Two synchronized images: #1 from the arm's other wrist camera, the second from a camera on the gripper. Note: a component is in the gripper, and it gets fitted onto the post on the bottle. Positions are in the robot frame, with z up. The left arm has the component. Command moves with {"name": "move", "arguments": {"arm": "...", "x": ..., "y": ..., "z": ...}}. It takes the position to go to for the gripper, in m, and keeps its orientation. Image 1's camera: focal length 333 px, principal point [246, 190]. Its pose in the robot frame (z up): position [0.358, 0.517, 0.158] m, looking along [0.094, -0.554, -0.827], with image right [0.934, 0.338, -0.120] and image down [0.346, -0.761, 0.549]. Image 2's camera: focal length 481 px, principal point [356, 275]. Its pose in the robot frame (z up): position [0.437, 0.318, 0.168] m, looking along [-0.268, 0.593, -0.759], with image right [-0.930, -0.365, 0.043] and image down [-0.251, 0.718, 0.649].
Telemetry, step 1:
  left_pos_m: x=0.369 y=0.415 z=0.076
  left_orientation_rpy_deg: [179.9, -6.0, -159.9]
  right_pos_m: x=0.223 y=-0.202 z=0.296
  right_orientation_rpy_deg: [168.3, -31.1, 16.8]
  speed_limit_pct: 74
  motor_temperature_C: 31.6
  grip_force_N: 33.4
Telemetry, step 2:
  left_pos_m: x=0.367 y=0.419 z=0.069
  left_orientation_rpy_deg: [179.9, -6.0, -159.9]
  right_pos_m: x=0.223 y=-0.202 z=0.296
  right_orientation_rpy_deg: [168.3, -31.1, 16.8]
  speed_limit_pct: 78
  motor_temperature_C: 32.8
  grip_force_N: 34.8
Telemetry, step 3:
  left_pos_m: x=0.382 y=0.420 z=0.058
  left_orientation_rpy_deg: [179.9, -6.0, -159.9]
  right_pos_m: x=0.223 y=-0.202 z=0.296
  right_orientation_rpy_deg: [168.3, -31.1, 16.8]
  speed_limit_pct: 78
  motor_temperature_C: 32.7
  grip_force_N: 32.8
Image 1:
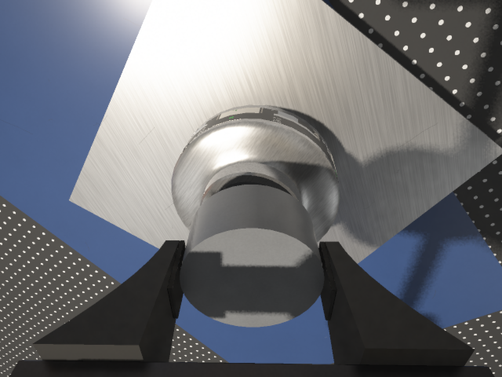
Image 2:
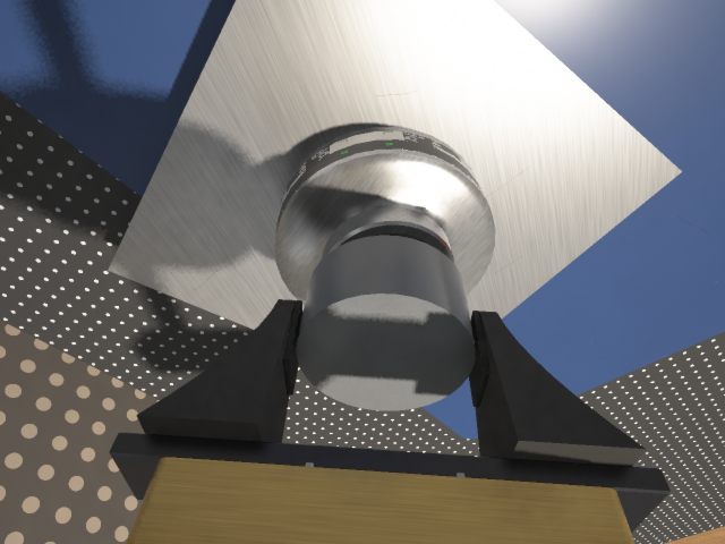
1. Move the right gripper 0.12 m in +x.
{"name": "move", "arguments": {"arm": "right", "x": 0.343, "y": -0.202, "z": 0.296}}

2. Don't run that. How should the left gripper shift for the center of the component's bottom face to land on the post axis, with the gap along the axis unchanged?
{"name": "move", "arguments": {"arm": "left", "x": 0.380, "y": 0.420, "z": 0.058}}

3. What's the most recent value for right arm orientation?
[168.3, -31.1, 16.8]

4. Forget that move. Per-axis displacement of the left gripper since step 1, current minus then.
x=0.013 y=0.005 z=-0.018
